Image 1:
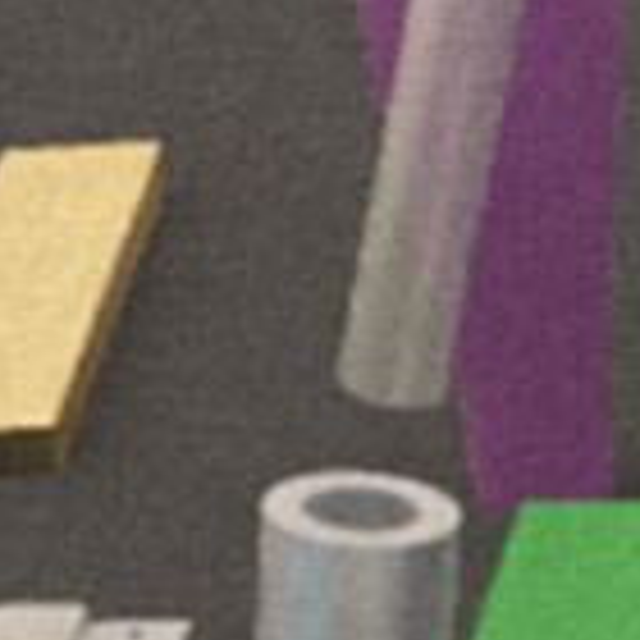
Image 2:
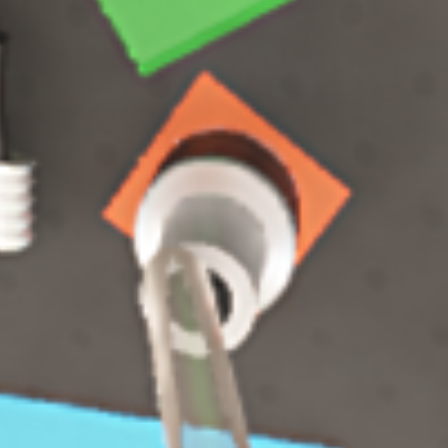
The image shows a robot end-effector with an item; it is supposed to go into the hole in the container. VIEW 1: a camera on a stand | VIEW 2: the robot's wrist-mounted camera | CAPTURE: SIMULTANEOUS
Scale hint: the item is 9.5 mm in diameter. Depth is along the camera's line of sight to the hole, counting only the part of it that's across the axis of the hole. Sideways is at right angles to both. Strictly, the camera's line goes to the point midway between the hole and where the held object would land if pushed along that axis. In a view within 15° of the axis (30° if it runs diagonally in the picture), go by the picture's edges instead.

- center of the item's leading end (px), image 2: (175, 278)
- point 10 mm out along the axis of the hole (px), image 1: (367, 403)
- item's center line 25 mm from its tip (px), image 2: (185, 328)
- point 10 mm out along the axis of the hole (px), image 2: (192, 319)
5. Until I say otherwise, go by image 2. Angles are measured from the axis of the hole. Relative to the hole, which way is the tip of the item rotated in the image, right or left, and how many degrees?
Left, 7.7 degrees
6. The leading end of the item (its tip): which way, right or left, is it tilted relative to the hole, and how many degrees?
Left, 7.7°
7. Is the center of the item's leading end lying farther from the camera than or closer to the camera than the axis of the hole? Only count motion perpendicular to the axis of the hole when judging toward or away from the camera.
closer
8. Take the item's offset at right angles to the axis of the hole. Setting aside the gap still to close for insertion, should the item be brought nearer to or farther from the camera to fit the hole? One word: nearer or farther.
farther
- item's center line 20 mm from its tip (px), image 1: (430, 182)
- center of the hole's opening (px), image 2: (198, 300)
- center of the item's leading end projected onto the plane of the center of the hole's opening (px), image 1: (384, 486)
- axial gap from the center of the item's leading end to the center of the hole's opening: 9.8 mm
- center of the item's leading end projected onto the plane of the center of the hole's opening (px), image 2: (181, 260)
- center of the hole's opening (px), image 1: (361, 509)
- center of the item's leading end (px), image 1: (390, 384)
